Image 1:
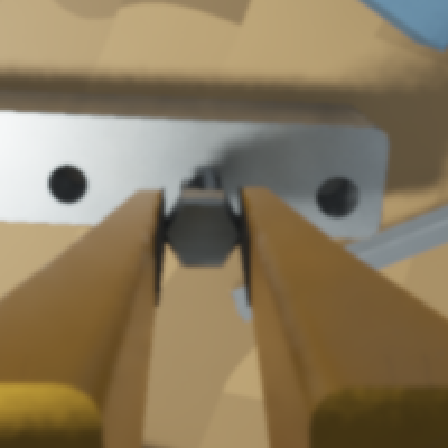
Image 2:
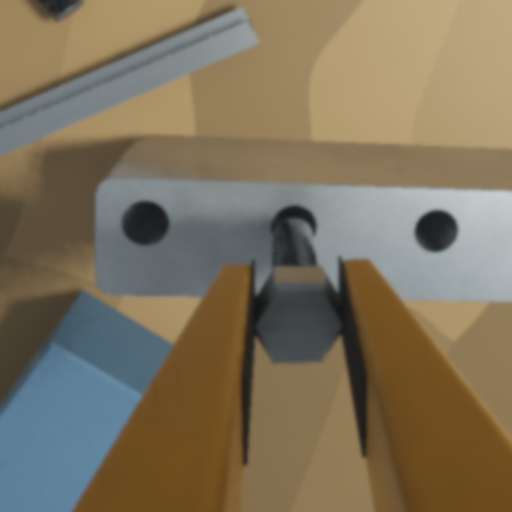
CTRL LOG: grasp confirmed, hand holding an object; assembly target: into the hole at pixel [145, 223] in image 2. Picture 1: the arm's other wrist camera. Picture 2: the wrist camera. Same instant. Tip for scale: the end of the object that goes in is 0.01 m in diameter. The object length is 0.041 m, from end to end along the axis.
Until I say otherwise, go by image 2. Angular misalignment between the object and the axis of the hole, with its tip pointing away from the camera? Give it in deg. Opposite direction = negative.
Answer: 1

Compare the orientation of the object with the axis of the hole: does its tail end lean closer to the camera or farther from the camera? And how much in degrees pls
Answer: 1 degree closer
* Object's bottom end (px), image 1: x=202, y=182
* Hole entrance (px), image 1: x=337, y=197
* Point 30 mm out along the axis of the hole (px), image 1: x=359, y=232
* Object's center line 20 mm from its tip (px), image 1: x=202, y=205
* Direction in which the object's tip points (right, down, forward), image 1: [0.08, -0.28, 0.96]
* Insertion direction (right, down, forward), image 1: [0.08, -0.26, 0.96]
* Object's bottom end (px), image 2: x=292, y=236
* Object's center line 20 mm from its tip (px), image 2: x=295, y=273
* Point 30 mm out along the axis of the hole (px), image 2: x=113, y=284
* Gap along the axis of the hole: 0.3 mm
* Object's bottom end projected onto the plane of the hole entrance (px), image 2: x=292, y=236
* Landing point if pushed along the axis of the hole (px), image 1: x=202, y=182

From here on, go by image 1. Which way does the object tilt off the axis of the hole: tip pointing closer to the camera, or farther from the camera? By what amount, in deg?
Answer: 1 degree closer

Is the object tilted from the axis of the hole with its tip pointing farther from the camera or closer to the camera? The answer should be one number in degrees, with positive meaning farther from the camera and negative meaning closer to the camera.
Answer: -1
